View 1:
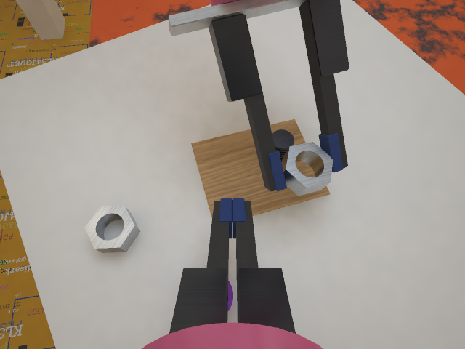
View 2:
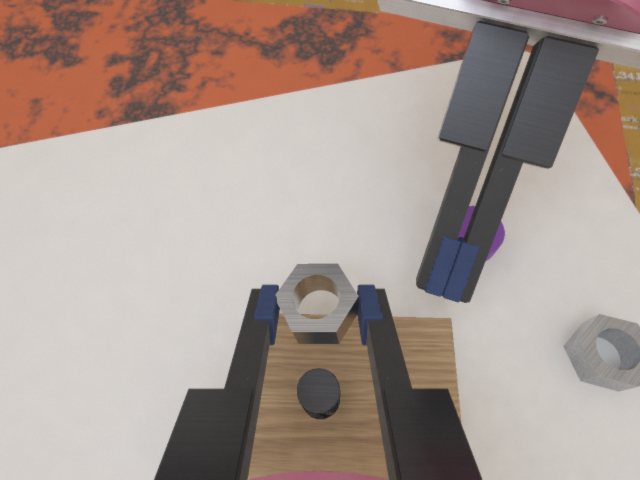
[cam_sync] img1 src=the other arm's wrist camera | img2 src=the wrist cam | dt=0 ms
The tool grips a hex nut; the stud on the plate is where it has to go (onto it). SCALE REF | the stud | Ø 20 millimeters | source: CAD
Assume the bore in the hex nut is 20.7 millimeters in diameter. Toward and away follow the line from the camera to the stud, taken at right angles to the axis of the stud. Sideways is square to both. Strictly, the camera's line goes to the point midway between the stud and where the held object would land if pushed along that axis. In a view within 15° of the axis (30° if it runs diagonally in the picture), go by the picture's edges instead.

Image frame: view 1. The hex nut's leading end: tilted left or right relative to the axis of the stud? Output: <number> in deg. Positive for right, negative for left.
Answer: -6
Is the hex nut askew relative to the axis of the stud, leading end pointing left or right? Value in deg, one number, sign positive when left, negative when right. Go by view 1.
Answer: +6
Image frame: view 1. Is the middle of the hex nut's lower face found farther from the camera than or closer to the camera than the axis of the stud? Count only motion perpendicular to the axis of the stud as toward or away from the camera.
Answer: Closer
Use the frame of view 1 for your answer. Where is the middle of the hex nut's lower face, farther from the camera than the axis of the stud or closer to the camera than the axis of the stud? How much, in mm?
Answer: Closer, 26 mm
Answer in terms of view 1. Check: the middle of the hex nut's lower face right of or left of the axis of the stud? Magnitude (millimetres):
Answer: Right, 24 mm
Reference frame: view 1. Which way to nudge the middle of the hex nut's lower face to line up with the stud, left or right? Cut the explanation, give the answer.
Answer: Left
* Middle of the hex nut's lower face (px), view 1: x=301, y=173
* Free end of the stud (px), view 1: x=282, y=138
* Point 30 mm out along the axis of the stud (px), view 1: x=290, y=116
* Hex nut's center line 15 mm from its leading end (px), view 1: x=308, y=165
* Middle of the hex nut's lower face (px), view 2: x=320, y=310
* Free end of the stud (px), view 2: x=318, y=390
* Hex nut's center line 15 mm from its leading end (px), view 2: x=316, y=298
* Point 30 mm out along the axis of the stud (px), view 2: x=315, y=378
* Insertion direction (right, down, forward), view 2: [0.04, 0.44, 0.90]
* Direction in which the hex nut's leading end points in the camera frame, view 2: [0.12, 0.49, 0.86]
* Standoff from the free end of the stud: 5 mm
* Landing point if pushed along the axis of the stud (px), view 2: x=320, y=313
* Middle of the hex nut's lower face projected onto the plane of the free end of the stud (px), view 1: x=299, y=176
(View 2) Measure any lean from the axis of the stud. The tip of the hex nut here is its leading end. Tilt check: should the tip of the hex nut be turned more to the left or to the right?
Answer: left
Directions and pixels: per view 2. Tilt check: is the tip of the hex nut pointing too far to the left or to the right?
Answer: right
